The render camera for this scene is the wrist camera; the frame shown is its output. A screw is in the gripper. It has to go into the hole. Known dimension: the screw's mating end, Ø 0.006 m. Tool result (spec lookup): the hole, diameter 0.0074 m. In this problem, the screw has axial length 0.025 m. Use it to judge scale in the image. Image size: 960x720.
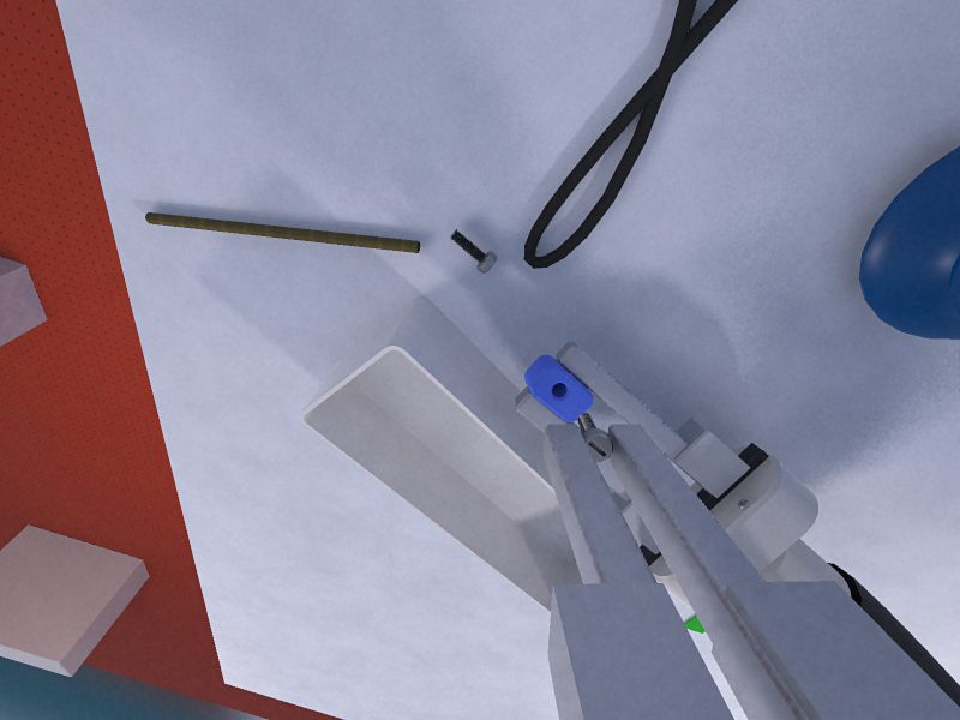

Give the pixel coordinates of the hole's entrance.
(560, 391)
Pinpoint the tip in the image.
(584, 419)
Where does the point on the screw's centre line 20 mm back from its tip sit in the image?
(594, 442)
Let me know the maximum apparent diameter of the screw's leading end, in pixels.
15 px
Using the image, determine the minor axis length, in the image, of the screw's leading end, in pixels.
13 px
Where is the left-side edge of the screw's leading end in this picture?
(577, 419)
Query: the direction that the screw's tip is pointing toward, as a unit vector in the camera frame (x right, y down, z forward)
[0.04, -0.30, 0.95]
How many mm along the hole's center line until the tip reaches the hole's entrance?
30.1 mm
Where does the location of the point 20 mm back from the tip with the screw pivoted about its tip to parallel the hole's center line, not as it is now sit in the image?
(601, 443)
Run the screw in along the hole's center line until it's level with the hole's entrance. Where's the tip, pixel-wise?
(564, 391)
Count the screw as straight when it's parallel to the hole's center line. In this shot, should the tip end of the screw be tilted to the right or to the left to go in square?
It should be tilted to the left.
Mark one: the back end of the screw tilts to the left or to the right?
left
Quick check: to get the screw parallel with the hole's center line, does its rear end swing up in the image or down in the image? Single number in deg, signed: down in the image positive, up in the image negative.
0.8
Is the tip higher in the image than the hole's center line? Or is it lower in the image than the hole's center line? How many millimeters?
Lower, 0.1 mm
